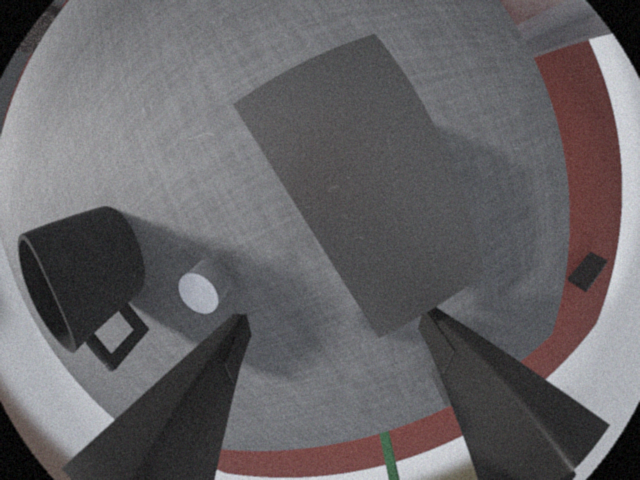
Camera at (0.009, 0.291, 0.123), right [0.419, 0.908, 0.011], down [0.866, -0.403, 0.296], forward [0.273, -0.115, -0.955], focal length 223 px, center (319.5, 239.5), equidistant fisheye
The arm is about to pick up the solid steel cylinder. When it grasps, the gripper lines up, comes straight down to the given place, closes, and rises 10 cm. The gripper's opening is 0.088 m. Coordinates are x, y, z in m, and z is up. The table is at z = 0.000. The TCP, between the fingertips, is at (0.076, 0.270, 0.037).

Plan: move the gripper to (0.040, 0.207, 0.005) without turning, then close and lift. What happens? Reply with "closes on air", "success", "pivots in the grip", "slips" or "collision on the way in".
success

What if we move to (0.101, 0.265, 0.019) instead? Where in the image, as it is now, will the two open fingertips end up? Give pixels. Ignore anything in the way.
(272, 337) and (410, 330)
